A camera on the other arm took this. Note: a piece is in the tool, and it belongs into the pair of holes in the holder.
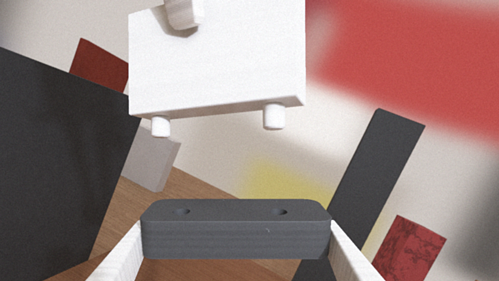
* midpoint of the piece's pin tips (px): (212, 133)
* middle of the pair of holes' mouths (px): (229, 211)
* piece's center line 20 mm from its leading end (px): (211, 79)
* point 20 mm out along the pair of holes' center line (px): (229, 171)
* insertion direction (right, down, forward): [0.00, 0.98, 0.22]
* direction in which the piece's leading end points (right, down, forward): [0.01, 1.00, -0.01]
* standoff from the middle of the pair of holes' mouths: 39.4 mm
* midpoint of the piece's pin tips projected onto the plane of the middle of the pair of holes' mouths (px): (214, 232)
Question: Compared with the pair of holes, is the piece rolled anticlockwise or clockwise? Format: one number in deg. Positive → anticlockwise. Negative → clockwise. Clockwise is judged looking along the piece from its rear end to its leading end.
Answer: -23
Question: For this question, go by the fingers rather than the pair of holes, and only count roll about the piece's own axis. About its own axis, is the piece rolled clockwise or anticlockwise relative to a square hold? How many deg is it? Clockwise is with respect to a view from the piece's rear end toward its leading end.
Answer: 17° anticlockwise
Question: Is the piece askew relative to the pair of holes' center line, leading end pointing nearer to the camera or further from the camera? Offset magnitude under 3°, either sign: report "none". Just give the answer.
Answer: nearer
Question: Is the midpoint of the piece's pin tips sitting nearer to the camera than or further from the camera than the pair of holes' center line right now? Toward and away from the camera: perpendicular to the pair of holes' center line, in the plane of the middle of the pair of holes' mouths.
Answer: nearer
